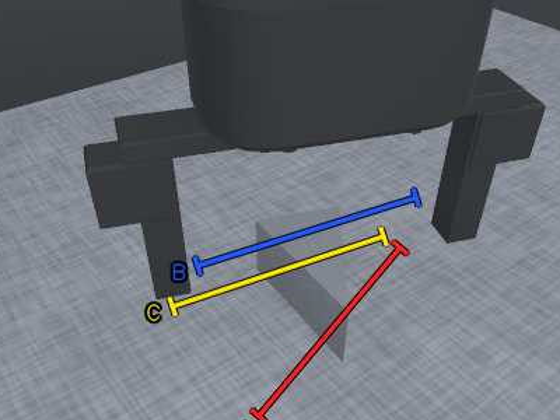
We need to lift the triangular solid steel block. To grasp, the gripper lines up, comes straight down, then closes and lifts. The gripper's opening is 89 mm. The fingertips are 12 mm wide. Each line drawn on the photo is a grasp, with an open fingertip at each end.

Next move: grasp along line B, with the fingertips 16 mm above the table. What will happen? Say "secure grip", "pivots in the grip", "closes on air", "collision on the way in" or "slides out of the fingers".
secure grip
